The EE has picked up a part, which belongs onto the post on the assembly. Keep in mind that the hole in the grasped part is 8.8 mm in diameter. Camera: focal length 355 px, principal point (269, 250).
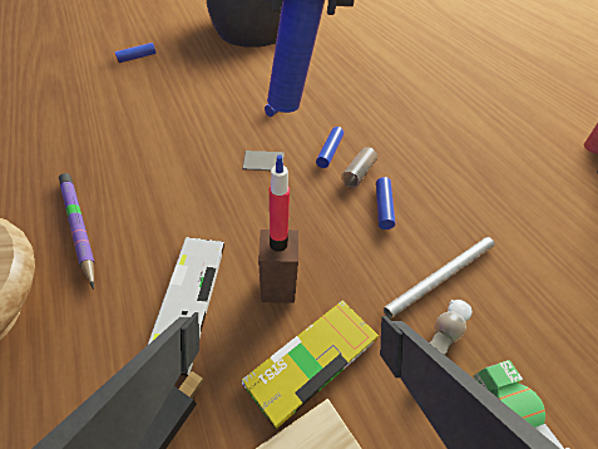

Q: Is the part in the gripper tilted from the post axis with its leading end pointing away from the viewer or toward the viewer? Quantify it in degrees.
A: 0°
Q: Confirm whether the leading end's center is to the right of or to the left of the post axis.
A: right
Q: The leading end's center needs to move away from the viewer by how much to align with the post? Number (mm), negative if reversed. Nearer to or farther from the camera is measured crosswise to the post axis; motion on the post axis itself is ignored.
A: 1.1
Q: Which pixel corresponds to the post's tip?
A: (279, 156)
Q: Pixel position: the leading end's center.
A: (283, 103)
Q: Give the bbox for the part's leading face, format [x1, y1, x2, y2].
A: [267, 93, 299, 113]
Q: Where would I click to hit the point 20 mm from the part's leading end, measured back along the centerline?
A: (295, 43)
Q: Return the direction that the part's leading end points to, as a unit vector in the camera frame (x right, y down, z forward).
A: [-0.15, 0.56, 0.81]
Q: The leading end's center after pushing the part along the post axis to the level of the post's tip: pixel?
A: (282, 158)
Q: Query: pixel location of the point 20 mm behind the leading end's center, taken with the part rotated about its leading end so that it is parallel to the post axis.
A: (284, 42)
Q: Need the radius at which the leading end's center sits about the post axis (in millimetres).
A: 1.6 mm
